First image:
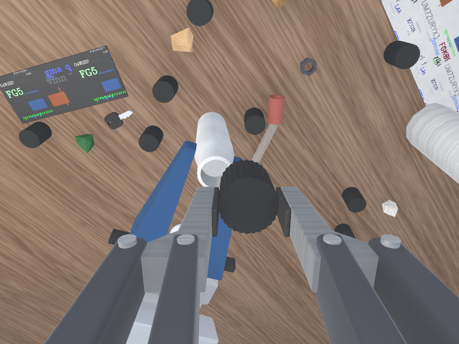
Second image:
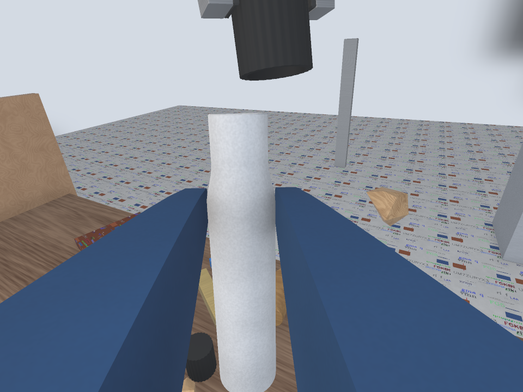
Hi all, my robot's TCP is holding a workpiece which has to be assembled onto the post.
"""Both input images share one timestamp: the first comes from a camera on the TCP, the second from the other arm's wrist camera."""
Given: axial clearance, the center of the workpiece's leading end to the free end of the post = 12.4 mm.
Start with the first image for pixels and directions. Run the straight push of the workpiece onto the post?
No. Tilt the workpiece's back end 3° right and 6° away from the camera, pivoting on its leading end. Shift the workpiece 13.4 mm left and 2.8 mm toward the camera. Then guide it straight on.
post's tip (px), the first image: [215, 174]
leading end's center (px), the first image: [245, 183]
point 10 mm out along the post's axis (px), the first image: [216, 182]
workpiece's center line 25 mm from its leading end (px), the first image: [248, 204]
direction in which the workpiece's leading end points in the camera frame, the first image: [0.00, -0.29, 0.96]
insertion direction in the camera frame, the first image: [-0.08, -0.38, 0.92]
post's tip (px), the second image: [237, 113]
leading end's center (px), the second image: [275, 73]
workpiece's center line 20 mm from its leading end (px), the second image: [268, 5]
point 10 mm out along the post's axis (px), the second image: [236, 80]
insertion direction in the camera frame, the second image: [0.02, 0.96, 0.29]
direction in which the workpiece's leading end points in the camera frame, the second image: [0.12, 0.96, 0.24]
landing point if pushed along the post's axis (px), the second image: [276, 112]
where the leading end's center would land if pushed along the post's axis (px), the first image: [242, 173]
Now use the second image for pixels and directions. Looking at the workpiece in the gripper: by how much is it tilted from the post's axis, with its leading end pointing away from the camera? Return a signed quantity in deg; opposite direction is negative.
-3
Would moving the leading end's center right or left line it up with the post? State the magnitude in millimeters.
left, 12.7 mm
